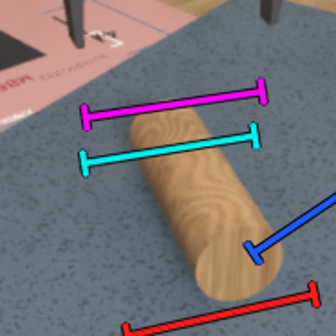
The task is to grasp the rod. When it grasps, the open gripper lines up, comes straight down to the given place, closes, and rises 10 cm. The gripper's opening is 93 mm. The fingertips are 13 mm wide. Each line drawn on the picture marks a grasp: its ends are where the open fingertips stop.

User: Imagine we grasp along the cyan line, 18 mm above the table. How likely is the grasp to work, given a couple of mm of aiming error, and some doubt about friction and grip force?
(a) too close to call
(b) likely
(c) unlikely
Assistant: b
